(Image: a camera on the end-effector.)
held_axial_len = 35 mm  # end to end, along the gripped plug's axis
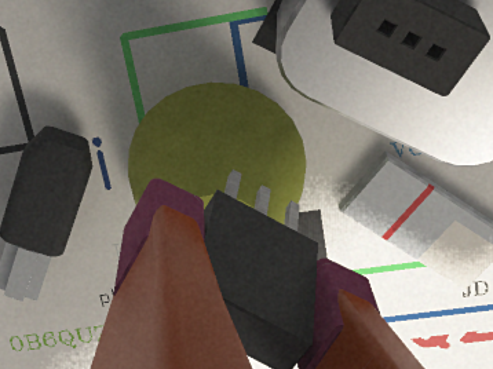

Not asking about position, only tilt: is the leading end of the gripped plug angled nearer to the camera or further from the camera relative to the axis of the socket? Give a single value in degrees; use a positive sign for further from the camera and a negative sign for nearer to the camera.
3
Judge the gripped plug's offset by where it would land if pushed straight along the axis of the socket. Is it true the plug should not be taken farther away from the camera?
Yes
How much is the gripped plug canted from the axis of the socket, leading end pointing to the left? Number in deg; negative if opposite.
-3
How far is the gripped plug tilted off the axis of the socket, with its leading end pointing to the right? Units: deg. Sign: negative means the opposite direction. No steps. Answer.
3
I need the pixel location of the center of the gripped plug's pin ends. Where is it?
x=263, y=190
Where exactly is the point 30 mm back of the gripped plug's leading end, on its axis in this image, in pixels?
x=244, y=307
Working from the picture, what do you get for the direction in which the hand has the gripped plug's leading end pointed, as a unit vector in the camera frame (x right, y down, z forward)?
[0.22, -0.47, 0.85]
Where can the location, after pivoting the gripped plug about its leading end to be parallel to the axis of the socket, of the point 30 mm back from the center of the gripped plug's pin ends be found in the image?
x=261, y=317
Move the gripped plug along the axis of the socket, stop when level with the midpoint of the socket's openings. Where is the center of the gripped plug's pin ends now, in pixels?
x=266, y=78
